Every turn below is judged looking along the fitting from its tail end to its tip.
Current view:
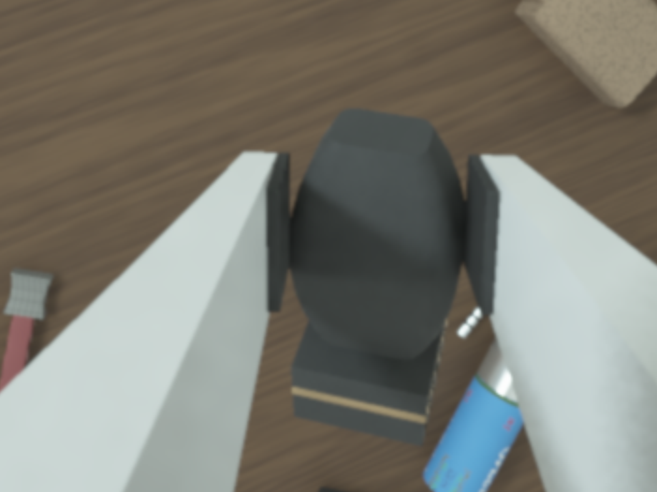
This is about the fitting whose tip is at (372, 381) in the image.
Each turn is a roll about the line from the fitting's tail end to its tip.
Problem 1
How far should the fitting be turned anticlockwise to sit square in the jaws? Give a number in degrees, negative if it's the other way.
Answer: 14
